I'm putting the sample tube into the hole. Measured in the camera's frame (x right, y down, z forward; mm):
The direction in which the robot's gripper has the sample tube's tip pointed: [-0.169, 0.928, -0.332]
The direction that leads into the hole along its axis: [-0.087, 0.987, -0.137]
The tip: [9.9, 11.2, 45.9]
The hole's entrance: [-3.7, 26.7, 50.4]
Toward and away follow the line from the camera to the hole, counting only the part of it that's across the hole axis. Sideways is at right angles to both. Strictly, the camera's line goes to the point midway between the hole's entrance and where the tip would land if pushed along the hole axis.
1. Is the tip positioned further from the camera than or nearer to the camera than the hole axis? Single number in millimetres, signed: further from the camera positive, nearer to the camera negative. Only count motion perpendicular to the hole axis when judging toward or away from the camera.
-5.6

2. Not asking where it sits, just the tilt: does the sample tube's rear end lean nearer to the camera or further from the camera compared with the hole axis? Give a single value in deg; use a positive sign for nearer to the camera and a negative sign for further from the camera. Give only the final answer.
-12

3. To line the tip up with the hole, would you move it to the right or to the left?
left

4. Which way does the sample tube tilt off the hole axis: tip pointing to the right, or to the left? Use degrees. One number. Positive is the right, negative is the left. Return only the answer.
-4
